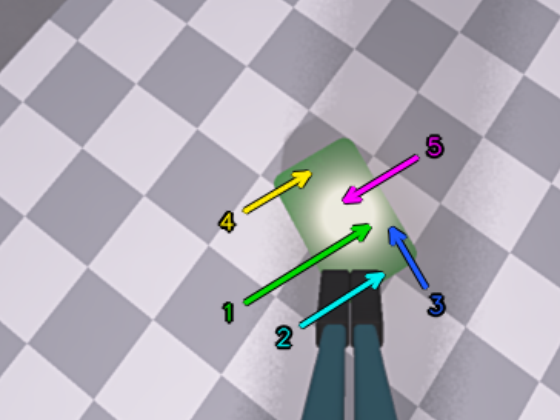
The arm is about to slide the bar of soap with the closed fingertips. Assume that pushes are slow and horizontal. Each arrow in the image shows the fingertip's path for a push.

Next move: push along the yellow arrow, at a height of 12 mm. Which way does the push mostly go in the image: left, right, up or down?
right

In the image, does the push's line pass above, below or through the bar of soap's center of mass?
Above it

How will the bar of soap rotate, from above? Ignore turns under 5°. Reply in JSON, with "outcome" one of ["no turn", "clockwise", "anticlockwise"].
{"outcome": "clockwise"}
